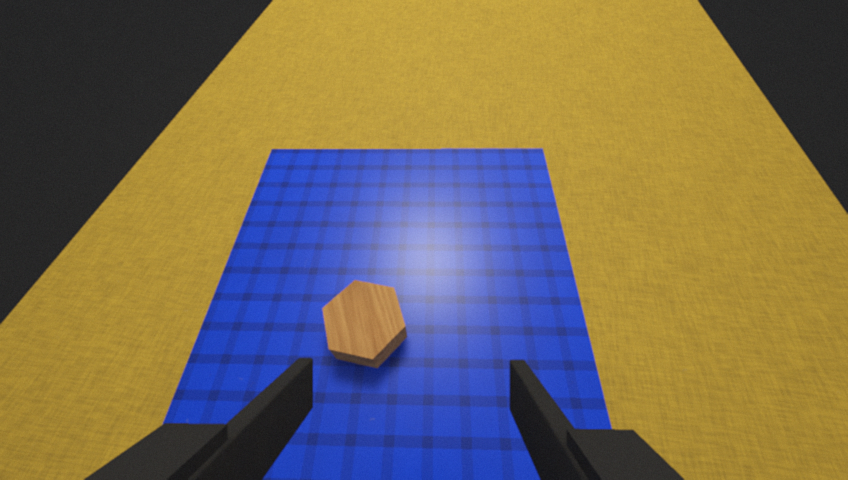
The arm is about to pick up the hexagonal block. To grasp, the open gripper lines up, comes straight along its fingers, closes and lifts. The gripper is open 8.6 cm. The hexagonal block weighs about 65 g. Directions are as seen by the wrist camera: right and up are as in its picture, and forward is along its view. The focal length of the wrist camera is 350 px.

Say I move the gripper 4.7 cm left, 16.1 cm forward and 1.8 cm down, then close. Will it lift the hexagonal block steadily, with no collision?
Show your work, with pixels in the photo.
Open fingertips: (318, 330) and (413, 330)
Their height above the table: 1.4 cm
Way in: clear.
The fingers overlap it by 2.5 cm from their tips.
Width at the pads: 7.2 cm
Once gripped, the pads press on it about 10° from head-on.
Weight: about 65 g
Center of mass: (365, 322)
The pads can hold that.
Answer: Yes
